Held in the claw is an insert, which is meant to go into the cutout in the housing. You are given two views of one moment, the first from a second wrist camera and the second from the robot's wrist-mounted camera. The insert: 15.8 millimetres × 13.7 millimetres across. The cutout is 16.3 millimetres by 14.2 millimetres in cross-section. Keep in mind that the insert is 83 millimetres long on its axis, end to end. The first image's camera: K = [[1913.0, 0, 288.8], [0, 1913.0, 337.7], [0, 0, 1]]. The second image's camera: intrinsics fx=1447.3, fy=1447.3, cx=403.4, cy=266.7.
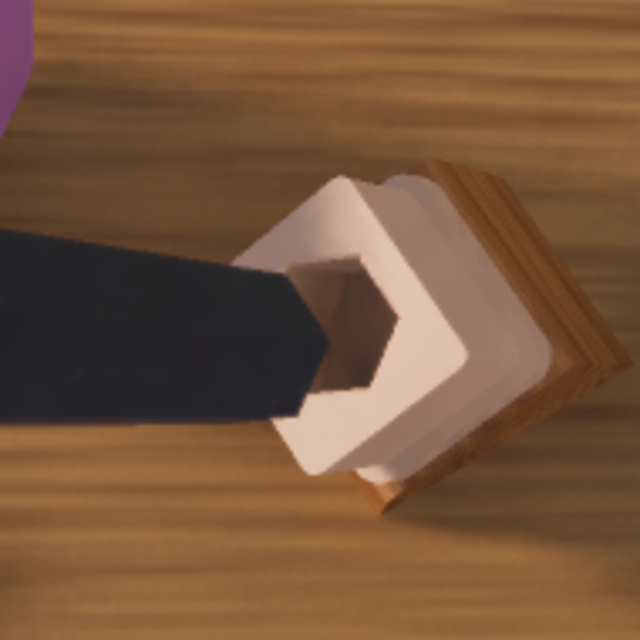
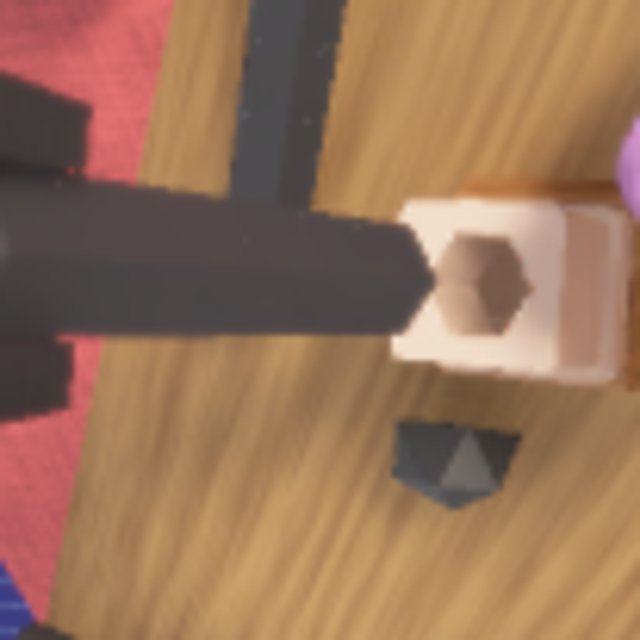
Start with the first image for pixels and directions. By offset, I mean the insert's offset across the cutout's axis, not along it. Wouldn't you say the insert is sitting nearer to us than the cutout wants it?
Yes

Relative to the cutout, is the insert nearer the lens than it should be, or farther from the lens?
Nearer

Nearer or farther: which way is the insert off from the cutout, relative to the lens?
Nearer

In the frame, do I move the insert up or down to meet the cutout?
up

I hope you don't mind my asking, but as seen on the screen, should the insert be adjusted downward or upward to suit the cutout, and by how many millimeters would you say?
Upward, 2.6 mm

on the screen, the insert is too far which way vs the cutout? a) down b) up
a
